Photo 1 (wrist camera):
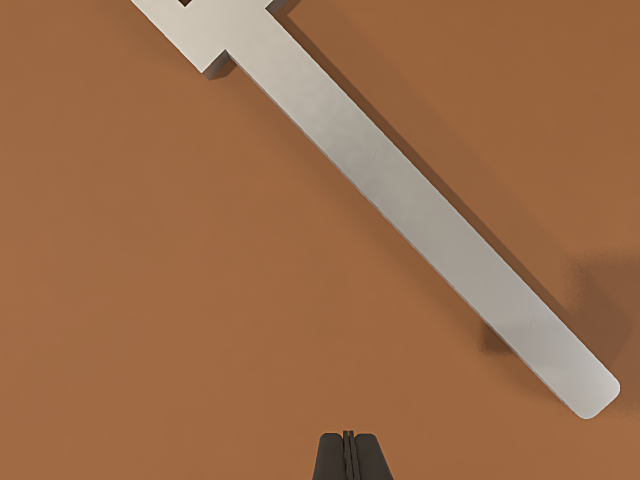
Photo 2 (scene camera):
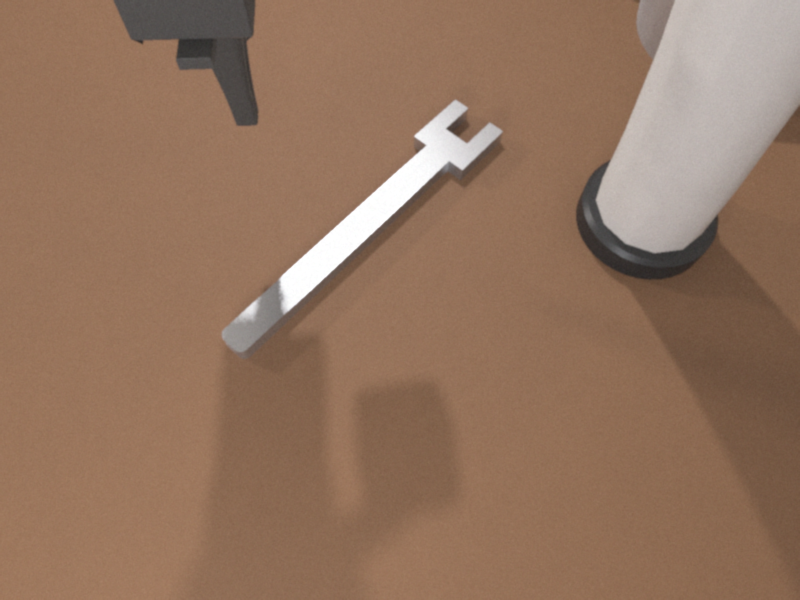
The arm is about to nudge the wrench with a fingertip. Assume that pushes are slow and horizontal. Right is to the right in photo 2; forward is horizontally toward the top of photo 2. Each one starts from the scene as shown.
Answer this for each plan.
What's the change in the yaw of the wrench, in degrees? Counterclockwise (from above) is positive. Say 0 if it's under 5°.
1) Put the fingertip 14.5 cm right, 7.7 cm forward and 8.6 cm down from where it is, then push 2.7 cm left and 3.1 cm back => 0
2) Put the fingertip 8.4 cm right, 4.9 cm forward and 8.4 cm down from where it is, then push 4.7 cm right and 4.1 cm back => -22
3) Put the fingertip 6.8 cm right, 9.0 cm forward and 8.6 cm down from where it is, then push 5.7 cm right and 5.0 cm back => -16
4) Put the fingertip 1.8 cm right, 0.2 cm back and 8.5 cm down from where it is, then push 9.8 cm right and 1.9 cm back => 25
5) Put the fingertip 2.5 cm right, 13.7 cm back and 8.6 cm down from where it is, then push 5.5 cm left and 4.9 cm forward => -12
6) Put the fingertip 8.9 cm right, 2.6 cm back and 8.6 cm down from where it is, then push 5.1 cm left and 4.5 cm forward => -24
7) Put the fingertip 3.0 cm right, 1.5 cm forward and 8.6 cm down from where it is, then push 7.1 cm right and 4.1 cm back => 23
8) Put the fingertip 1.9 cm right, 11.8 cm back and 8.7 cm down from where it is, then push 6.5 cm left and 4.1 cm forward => -18
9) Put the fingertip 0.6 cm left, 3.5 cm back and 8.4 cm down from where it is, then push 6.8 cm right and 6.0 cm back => 28
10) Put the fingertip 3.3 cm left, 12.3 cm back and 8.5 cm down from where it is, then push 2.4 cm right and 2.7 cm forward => 0
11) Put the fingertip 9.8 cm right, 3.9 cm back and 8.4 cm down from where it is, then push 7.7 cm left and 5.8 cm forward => -32
